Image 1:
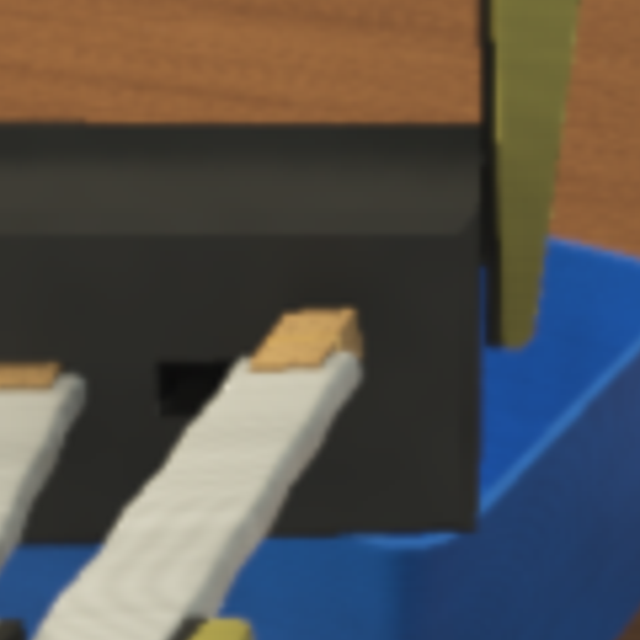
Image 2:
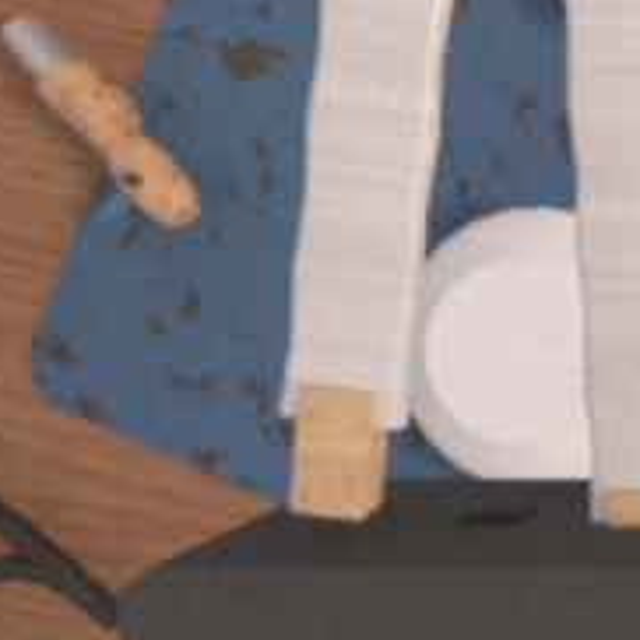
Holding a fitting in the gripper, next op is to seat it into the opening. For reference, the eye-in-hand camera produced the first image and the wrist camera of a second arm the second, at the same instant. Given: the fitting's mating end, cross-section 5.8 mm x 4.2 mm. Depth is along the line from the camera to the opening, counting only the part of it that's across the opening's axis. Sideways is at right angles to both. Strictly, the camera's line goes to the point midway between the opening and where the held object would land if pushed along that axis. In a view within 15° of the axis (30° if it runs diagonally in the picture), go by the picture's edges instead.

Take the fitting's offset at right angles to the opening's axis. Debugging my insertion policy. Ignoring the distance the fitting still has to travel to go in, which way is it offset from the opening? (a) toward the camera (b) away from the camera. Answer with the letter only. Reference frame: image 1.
a
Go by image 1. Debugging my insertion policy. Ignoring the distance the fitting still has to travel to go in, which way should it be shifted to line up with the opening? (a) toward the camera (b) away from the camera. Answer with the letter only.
b
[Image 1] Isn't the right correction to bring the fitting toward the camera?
No
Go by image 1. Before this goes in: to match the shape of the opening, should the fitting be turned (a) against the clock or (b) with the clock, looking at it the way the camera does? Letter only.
b
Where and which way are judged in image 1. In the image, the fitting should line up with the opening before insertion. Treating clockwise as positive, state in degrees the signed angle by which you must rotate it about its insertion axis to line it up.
+7°
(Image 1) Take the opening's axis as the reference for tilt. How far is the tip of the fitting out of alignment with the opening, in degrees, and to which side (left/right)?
9 degrees, right
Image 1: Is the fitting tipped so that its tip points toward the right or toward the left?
Its tip points toward the right.
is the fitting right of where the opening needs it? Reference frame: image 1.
yes
